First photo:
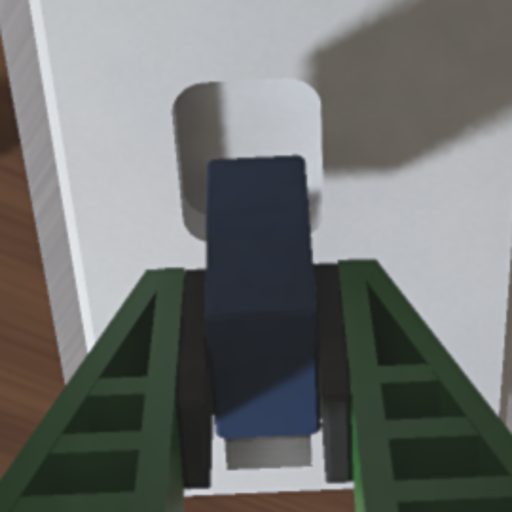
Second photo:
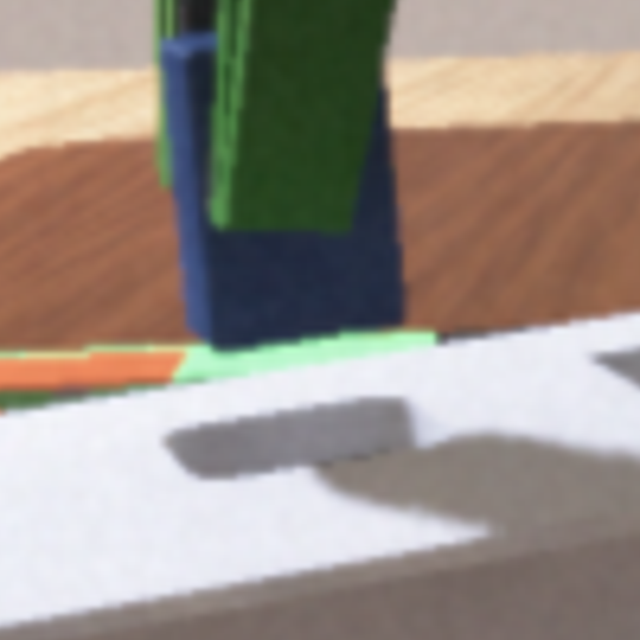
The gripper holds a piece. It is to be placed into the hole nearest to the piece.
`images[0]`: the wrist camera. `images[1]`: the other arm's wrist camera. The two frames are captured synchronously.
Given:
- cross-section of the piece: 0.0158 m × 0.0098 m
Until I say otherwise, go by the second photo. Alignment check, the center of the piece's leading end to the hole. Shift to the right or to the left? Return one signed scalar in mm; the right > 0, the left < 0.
-0.2
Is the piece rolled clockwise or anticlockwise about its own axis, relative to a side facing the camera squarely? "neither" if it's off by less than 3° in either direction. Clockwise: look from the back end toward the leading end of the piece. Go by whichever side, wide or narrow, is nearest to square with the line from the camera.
anticlockwise
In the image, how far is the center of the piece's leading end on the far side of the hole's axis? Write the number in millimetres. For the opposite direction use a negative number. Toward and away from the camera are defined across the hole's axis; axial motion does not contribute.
-0.8
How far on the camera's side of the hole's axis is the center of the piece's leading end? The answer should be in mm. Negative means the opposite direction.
0.8
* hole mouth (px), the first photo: (249, 164)
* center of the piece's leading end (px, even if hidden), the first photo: (259, 216)
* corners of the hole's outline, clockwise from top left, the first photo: (168, 84), (320, 76), (324, 238), (185, 245)
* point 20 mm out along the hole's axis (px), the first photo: (252, 288)
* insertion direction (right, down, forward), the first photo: [-0.01, -0.63, 0.78]
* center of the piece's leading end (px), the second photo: (296, 329)
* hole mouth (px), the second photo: (303, 435)
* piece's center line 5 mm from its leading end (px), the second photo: (290, 267)
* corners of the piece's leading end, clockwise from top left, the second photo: (190, 330), (368, 303), (404, 327), (218, 356)
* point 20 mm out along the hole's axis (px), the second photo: (281, 189)
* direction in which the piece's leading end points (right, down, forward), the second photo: [0.09, 0.98, 0.17]
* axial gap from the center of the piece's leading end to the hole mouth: 9.0 mm
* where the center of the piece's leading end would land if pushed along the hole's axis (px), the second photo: (306, 438)
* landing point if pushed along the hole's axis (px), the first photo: (257, 164)
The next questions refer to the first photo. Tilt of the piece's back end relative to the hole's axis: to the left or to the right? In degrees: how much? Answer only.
0°
